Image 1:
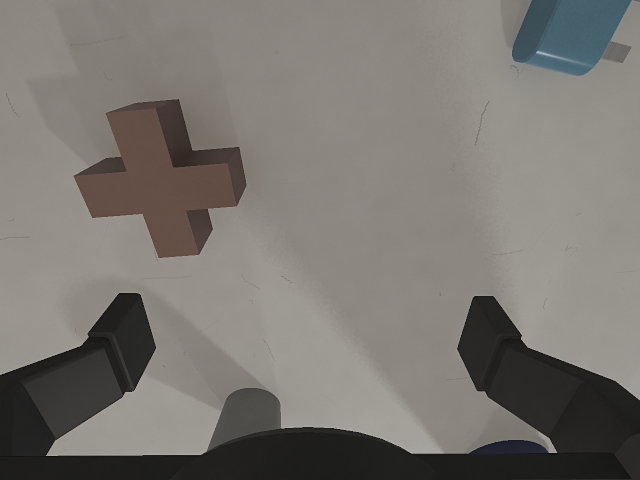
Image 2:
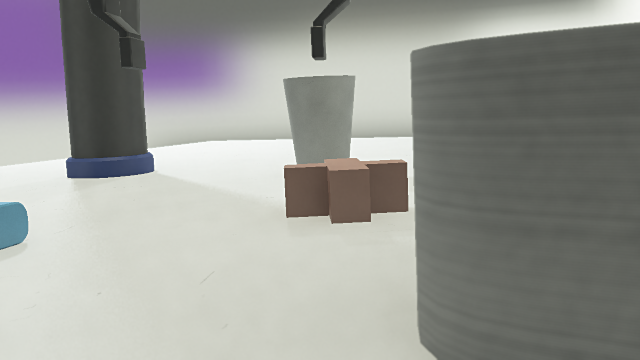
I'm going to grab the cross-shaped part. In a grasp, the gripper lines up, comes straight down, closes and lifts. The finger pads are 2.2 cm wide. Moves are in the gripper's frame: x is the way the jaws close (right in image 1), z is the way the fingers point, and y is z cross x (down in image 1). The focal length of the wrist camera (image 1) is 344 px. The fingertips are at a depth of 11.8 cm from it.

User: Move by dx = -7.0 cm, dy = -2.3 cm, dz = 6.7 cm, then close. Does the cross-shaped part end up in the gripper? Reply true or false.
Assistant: true

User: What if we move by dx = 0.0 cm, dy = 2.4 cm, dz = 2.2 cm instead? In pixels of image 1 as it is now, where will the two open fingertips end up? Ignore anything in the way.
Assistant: (182, 328) and (432, 329)

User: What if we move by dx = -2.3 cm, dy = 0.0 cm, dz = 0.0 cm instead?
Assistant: (80, 321) and (398, 323)

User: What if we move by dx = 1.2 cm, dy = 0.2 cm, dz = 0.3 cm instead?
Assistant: (187, 320) and (491, 322)
